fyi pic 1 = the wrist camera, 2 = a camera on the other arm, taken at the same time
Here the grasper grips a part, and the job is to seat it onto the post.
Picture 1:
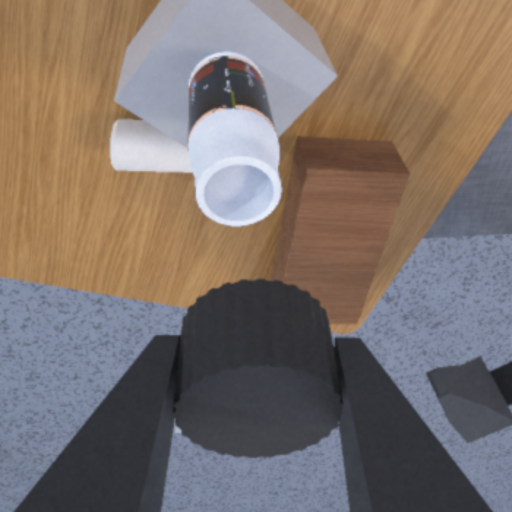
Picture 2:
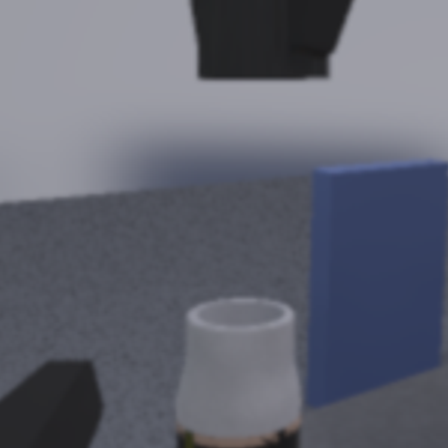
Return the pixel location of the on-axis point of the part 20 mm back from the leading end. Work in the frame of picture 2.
(263, 4)

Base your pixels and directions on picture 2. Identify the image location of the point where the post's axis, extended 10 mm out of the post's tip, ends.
(241, 277)

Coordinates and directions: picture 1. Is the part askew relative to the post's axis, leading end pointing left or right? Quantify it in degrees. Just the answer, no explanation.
Right, 4°

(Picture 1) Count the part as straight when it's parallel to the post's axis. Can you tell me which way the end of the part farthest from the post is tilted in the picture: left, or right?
Left

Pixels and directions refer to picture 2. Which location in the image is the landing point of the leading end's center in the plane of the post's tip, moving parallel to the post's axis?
(260, 308)

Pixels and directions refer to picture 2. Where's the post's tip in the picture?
(241, 313)

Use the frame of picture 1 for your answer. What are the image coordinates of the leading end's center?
(255, 330)

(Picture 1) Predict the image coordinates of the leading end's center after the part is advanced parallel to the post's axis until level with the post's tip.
(237, 177)

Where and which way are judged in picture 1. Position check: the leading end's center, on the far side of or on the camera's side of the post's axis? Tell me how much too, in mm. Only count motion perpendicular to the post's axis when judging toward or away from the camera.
Camera's side, 6.7 mm

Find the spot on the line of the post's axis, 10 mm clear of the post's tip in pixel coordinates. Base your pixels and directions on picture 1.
(241, 212)

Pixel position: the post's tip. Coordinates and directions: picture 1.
(238, 193)

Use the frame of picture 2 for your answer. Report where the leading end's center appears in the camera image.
(264, 79)

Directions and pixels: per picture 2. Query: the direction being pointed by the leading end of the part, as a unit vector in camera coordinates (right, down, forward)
[0.00, 0.99, 0.11]

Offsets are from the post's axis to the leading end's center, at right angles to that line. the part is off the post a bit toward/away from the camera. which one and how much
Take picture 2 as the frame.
away, 4.3 mm

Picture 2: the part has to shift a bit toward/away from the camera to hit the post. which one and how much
toward, 4.3 mm

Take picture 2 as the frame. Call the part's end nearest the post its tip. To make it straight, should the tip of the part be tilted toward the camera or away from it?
The tip should be tilted 3° away from the camera.

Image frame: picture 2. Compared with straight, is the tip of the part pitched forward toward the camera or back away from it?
The tip is pitched forward toward the camera.
